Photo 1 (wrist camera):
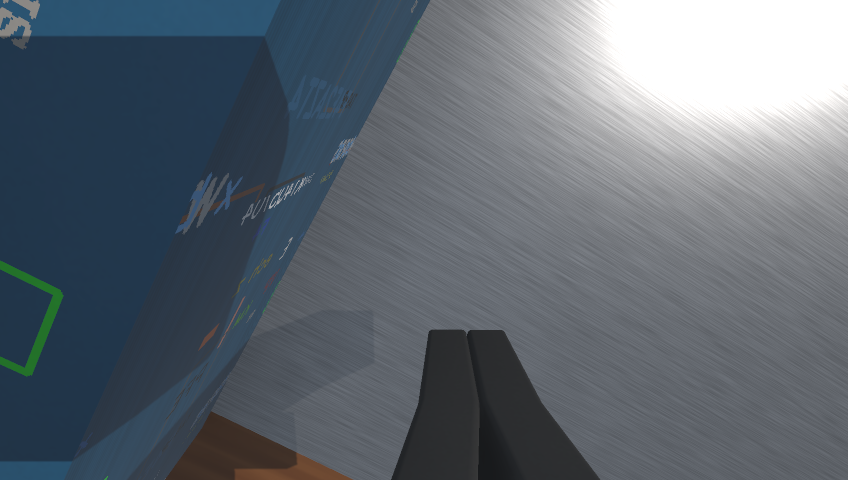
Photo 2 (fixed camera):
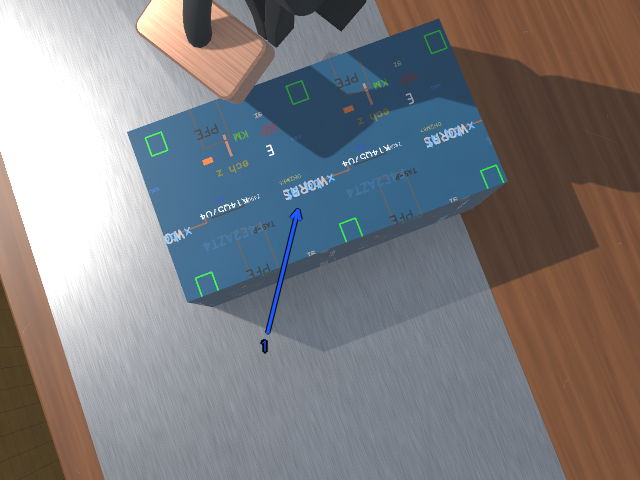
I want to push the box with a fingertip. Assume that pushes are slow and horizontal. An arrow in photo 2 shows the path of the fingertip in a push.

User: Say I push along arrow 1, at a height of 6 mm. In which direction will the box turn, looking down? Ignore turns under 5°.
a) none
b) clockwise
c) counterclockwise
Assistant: b
